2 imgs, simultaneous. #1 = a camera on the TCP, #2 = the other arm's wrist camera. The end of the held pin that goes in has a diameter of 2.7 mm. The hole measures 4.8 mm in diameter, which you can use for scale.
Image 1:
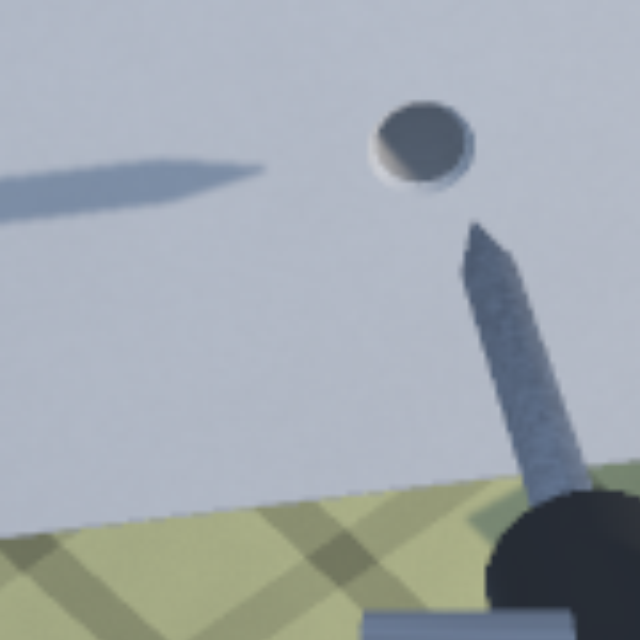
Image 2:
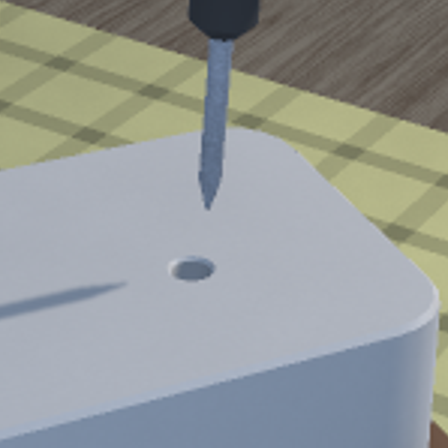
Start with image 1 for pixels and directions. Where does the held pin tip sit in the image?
(474, 225)

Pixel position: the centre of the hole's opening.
(421, 148)

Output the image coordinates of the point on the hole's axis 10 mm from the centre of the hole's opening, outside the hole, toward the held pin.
(440, 253)

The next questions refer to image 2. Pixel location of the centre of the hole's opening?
(191, 268)

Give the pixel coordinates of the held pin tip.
(207, 209)

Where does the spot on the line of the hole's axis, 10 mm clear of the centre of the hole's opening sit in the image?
(192, 196)

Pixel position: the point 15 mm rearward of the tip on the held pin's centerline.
(216, 97)

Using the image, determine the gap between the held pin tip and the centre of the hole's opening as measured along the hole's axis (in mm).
7.8 mm

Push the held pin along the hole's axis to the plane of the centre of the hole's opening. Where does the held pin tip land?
(206, 265)

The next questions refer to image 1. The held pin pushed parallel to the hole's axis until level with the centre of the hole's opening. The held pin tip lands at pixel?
(457, 145)

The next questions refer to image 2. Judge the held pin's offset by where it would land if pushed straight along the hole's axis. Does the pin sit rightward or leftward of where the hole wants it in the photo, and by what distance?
Rightward, 1.8 mm

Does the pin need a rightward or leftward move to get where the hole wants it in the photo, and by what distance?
Leftward, 1.8 mm

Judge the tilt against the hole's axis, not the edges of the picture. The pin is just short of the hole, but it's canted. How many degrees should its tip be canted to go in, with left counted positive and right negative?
-3°

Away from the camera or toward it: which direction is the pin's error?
Away from the camera.

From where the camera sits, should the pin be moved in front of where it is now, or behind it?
in front

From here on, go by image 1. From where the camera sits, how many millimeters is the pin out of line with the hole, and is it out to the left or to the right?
1.9 mm, to the right

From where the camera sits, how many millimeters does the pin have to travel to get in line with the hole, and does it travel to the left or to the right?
1.9 mm, to the left
